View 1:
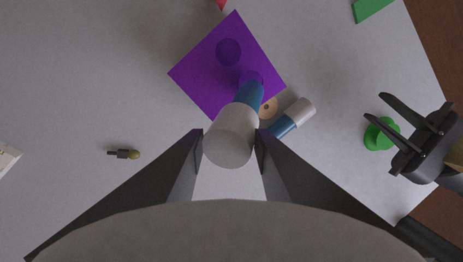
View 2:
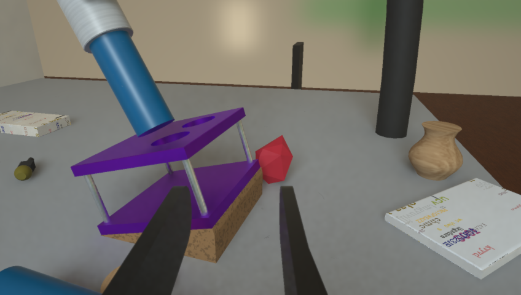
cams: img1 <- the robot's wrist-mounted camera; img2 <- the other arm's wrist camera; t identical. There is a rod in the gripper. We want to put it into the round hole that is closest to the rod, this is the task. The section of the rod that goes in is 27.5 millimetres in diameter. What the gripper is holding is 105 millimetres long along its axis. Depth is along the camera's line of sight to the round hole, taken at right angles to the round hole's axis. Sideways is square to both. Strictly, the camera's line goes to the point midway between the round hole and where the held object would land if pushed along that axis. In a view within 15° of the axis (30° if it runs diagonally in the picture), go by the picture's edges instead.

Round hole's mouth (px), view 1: (250, 83)
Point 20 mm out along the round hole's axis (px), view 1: (252, 87)

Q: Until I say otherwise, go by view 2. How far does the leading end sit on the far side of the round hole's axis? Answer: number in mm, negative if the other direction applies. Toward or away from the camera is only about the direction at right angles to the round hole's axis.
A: -1.8

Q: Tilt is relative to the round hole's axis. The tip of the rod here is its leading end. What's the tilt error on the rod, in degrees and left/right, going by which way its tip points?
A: 8° right

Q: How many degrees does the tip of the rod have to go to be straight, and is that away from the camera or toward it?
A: 14°, away from the camera
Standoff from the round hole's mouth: 10.0 mm
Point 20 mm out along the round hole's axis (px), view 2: (160, 111)
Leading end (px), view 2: (156, 128)
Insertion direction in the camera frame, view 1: [0.00, -0.48, 0.88]
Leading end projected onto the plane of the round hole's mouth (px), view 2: (161, 141)
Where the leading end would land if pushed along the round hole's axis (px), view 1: (250, 88)
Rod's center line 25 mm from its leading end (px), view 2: (139, 95)
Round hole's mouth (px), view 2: (170, 138)
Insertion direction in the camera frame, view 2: [0.26, 0.93, 0.27]
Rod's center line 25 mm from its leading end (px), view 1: (247, 100)
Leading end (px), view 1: (251, 91)
